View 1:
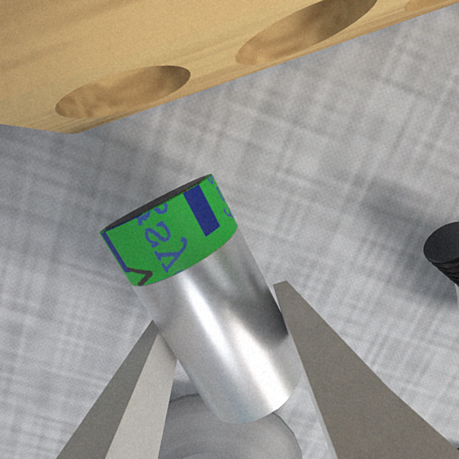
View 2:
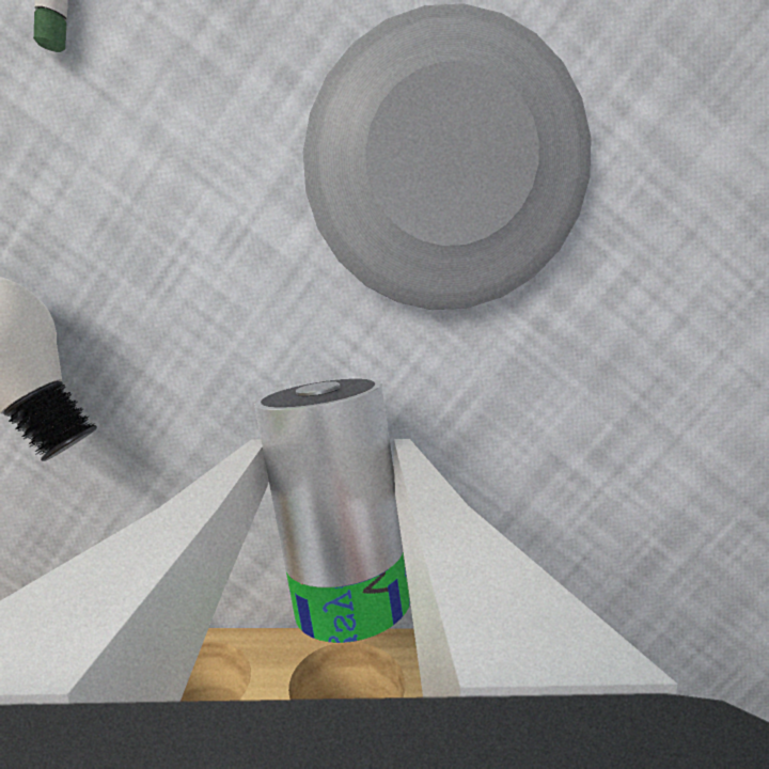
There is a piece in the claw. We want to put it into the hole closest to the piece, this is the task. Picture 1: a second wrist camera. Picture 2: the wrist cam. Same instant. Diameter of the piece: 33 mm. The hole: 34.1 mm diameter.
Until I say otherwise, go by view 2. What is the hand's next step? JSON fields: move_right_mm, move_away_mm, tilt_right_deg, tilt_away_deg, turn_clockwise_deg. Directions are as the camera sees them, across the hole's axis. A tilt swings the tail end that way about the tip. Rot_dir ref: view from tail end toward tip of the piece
{"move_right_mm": -1.8, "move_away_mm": 2.2, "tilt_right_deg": 8, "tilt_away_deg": -1, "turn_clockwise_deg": 0}
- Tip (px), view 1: (156, 201)
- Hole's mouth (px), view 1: (126, 95)
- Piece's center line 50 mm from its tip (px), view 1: (237, 346)
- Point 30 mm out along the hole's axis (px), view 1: (168, 206)
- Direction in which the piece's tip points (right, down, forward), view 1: [-0.44, -0.87, -0.23]
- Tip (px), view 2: (353, 602)
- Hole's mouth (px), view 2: (347, 682)
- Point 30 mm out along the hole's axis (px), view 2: (346, 590)
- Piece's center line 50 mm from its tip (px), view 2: (325, 432)
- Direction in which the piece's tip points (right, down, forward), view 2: [0.14, 0.97, 0.17]
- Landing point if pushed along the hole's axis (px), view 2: (353, 688)
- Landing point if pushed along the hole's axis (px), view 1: (116, 95)
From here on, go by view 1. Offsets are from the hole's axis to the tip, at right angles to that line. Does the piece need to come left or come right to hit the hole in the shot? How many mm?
Right, 2 mm
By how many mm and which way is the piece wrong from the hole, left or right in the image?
2 mm left
